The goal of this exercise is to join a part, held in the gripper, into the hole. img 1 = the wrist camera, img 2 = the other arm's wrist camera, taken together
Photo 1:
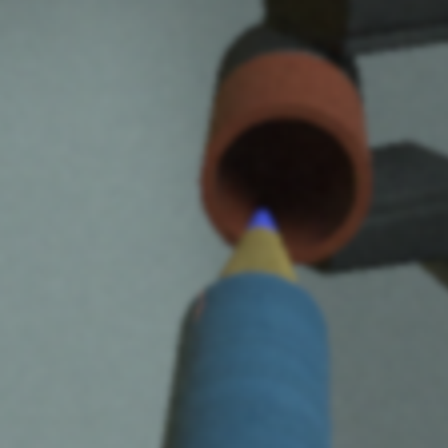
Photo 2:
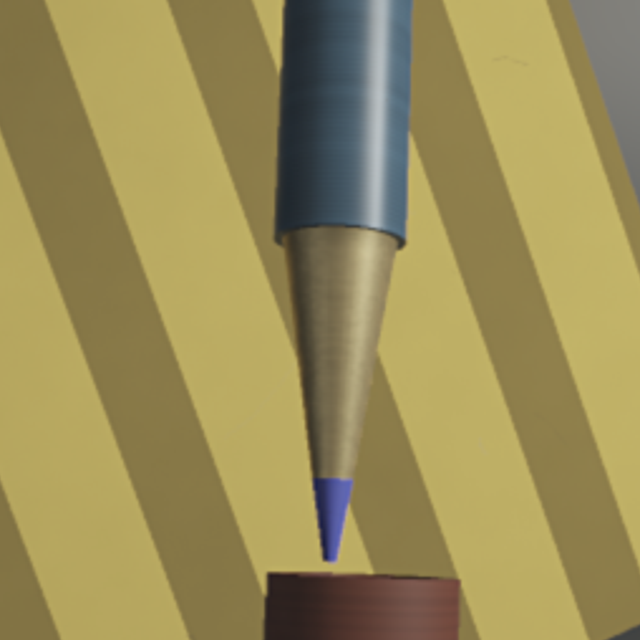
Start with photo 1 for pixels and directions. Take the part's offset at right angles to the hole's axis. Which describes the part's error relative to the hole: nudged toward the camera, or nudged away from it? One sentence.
It's nudged away from the camera.

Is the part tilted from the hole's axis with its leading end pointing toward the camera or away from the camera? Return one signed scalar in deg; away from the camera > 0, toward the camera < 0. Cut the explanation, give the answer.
-1
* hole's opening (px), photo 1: x=285, y=185
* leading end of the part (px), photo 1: x=261, y=217
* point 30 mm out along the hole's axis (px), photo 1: x=282, y=281
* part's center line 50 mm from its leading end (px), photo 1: x=249, y=413
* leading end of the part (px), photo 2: x=329, y=562
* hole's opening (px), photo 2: x=363, y=575
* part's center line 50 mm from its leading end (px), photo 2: x=344, y=104
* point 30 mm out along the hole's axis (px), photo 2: x=376, y=288
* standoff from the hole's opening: 1.2 mm
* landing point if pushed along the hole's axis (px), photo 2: x=328, y=573
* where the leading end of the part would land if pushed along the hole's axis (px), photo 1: x=262, y=213

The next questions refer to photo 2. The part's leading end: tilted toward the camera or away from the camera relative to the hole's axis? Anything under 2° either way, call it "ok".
ok
